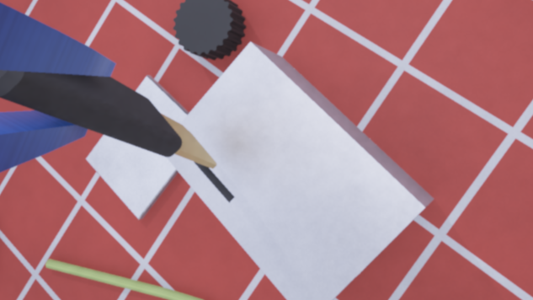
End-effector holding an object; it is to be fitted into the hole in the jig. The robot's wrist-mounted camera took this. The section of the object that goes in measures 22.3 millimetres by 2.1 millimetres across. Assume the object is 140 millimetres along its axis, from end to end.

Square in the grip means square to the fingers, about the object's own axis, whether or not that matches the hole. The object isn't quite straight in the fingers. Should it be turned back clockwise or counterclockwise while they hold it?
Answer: It should be turned back counterclockwise, 21 degrees.
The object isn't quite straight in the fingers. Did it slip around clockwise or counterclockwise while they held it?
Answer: It slipped around clockwise, 21 degrees.
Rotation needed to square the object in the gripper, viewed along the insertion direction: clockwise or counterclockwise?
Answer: Counterclockwise
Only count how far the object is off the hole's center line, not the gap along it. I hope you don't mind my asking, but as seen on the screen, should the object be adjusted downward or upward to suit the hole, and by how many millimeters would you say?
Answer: Downward, 12.6 mm
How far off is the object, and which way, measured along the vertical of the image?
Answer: 12.6 mm toward the top
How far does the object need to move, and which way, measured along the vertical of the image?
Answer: 12.6 mm toward the bottom
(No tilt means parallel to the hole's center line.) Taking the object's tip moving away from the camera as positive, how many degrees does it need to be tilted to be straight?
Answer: -9°
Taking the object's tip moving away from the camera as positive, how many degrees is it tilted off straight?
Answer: 9°
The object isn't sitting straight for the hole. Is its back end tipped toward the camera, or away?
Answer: Toward
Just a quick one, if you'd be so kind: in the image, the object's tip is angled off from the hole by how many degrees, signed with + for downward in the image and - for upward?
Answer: +7°
